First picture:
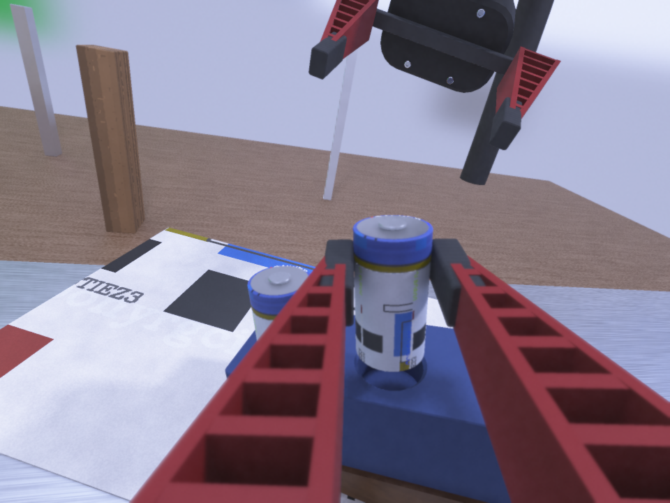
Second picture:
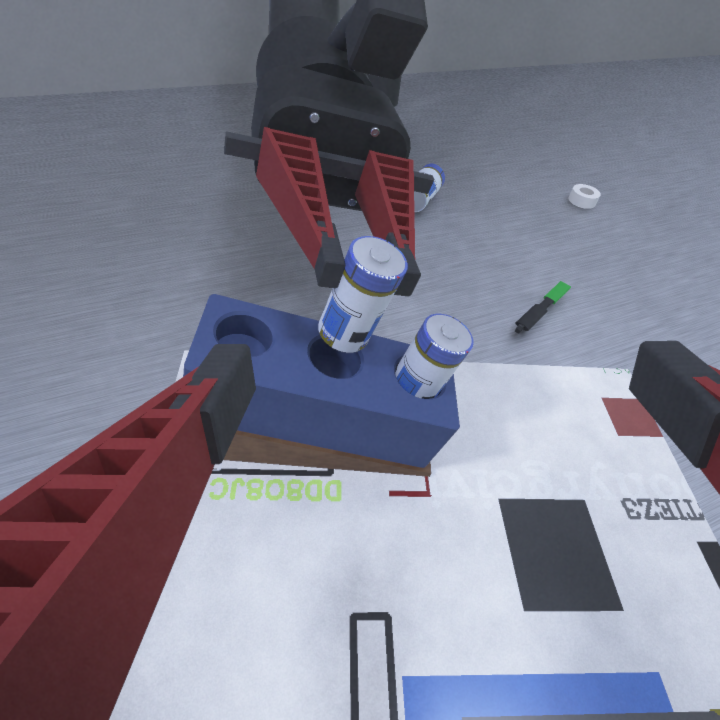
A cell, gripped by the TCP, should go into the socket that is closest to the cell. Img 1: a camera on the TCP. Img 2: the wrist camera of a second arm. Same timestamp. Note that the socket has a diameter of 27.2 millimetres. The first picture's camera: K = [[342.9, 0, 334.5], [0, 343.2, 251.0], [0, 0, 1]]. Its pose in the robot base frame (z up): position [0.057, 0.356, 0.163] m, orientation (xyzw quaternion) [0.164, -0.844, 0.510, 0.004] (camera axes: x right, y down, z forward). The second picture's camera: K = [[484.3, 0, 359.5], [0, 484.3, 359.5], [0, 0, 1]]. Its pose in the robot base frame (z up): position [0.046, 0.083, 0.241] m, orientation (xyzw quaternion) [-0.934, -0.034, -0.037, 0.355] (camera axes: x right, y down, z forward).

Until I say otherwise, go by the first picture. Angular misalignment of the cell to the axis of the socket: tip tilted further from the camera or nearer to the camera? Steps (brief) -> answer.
Tip at x=389, y=348
50 mm back along its center line: x=392, y=226
If it were straight, that would be at x=394, y=228
The difference has a component of 2.2 px further from the camera
At about 1.14 px/mm, that's 2.2 / 1.14 = 1.9 mm
Its tail end leans asin(1.9 / 50) = 2° that way, so its tip points nearer to the camera
Answer: nearer
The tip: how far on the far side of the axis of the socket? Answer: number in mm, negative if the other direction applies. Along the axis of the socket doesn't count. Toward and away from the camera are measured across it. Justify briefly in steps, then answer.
The first picture: tip at x=389, y=348, socket at x=390, y=362
The second picture: tip at x=343, y=332, socket at x=336, y=355
Let g be the gap along the axis, d the offset away from the first picture's camera, and s the offset to the right in the first picture
s ≈ -0.5 mm
In the first picture it looks 5.1 mm out along the axis: 0.73 g + 0.69 d = 5.1
In the second picture it looks 12.0 mm out along the axis: 0.69 g - 0.68 d - 0.24 s = 12.0
Solving: g = 12.0 mm, d = -5.3 mm
Answer: -5.3
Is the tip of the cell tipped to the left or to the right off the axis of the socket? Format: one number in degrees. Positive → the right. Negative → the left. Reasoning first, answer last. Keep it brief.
Tip at x=389, y=348
50 mm back along its center line: x=392, y=226
If it were straight, that would be at x=394, y=228
The difference has a component of 2.1 px to the left
At about 3.1 px/mm, that's 2.1 / 3.1 = 0.7 mm
Its tail end leans asin(0.7 / 50) = 1° that way, so its tip points to the right
Answer: 1
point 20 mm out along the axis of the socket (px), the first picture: x=391, y=323
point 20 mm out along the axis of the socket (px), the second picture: x=347, y=328
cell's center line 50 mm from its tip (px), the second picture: x=379, y=256
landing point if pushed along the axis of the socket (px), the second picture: x=336, y=347
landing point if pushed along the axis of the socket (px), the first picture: x=388, y=371
